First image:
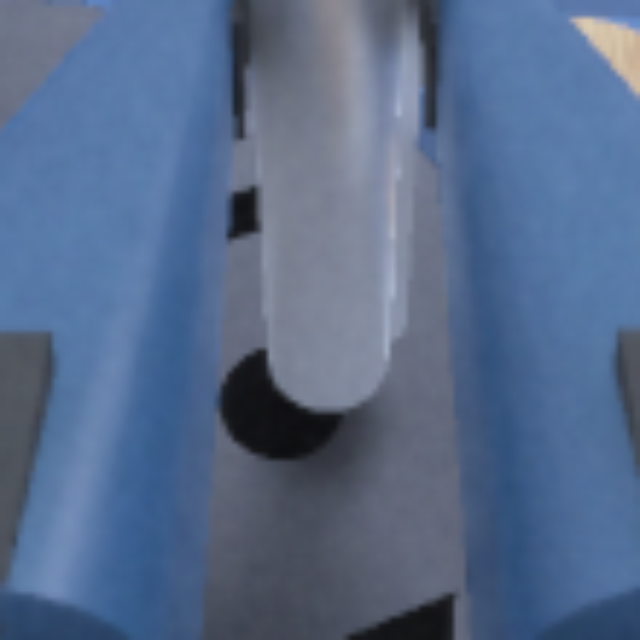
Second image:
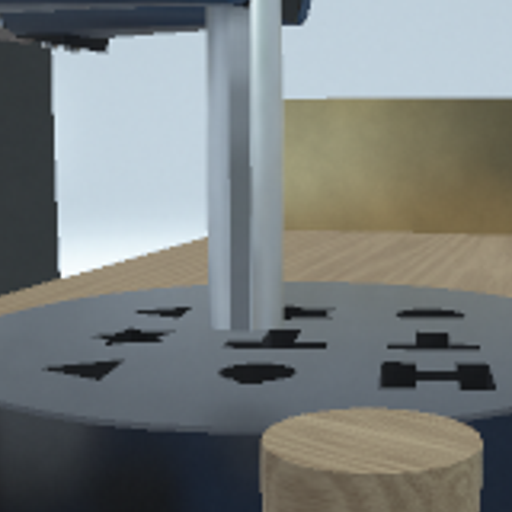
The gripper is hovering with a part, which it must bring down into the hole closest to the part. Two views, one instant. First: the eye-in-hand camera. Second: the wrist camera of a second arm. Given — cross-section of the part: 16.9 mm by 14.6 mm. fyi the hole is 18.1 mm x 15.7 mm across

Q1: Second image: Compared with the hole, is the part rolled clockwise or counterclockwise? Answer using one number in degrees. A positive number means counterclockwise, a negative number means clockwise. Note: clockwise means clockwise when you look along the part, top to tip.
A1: 4
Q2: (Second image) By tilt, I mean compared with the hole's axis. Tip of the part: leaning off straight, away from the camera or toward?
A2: Toward
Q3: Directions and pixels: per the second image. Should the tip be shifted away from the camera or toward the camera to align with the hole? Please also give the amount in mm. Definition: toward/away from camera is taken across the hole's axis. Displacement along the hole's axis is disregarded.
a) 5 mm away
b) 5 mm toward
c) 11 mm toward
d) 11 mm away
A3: a
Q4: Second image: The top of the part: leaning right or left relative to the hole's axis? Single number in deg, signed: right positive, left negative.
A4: 1
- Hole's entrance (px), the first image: x=281, y=401
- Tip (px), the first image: x=328, y=355
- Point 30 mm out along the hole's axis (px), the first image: x=294, y=272
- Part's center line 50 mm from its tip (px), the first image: x=326, y=115
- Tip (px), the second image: x=246, y=326
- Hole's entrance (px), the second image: x=257, y=372
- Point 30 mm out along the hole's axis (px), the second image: x=254, y=221
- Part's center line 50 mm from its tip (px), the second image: x=244, y=66
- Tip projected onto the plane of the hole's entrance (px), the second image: x=247, y=378
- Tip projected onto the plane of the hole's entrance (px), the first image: x=323, y=396
